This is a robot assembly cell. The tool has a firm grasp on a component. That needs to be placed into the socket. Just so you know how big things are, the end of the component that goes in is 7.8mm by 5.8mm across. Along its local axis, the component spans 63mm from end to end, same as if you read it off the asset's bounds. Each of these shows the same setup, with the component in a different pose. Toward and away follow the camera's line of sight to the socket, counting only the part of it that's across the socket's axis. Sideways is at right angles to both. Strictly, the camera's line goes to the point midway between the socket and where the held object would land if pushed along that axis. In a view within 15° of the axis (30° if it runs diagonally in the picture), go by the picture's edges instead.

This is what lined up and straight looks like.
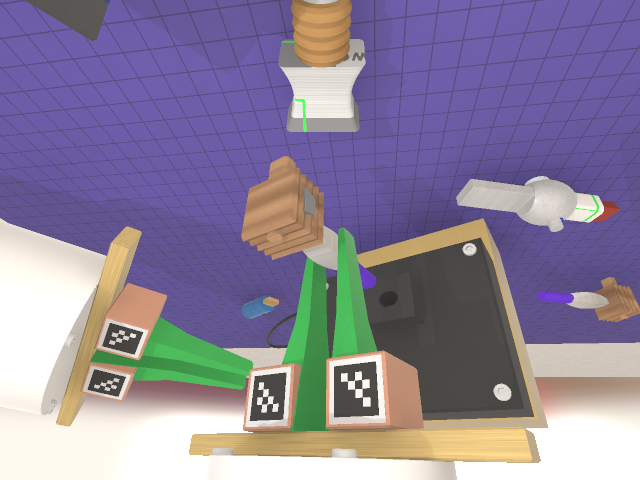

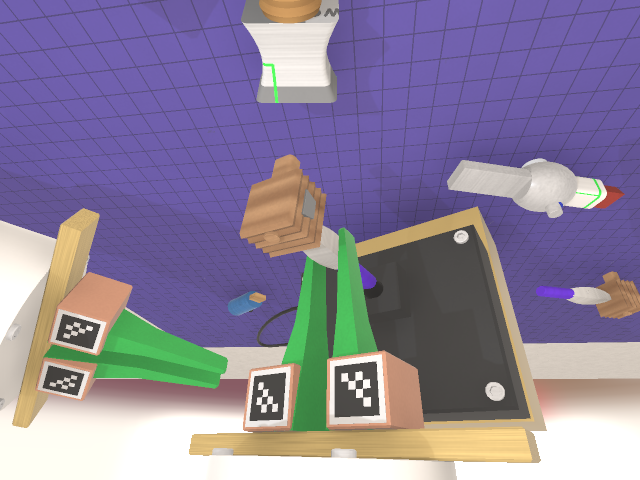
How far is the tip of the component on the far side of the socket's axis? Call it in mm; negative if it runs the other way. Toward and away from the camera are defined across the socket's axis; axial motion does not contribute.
1.4
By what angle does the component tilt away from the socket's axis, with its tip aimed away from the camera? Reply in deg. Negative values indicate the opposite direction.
0
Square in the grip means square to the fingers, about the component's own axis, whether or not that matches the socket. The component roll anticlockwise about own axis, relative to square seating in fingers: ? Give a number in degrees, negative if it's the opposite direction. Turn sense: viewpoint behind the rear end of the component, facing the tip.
-6
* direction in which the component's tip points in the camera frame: [0.55, 0.45, 0.70]

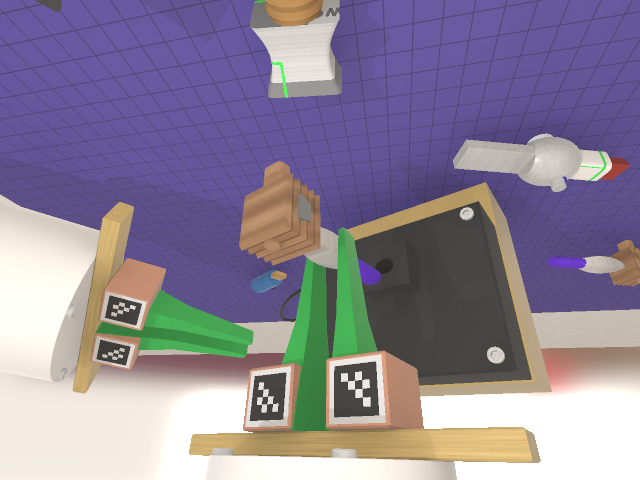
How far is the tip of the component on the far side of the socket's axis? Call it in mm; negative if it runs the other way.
-6.9
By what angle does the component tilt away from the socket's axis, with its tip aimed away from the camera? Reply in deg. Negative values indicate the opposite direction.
0
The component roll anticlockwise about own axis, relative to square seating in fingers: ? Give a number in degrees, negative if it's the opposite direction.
0
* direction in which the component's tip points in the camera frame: [0.60, 0.39, 0.70]

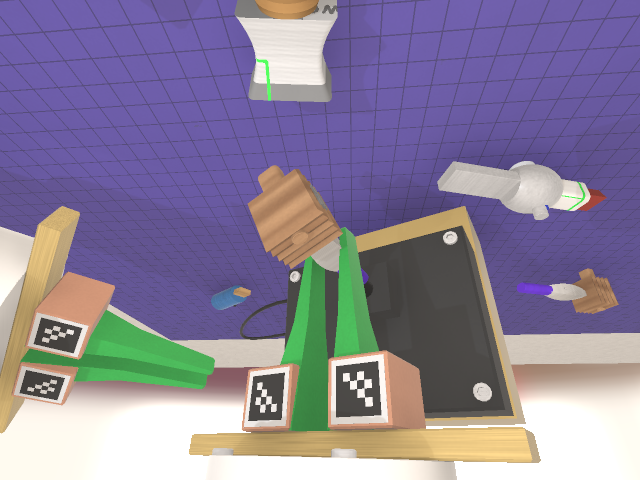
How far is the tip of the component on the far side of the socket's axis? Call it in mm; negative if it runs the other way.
3.5
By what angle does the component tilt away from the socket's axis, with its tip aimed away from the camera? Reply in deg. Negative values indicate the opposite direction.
5
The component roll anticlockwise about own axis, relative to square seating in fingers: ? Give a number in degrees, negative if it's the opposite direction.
23
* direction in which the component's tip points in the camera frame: [0.44, 0.41, 0.79]

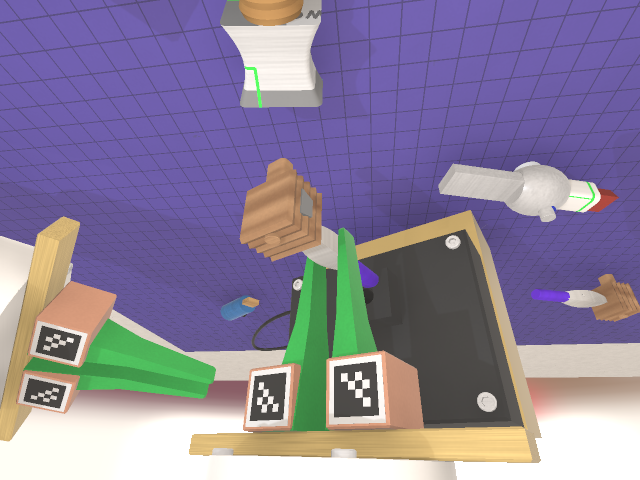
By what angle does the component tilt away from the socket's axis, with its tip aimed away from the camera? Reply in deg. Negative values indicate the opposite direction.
-1
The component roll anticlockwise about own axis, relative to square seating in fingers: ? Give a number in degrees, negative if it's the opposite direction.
0
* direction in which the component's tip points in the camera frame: [0.58, 0.43, 0.69]
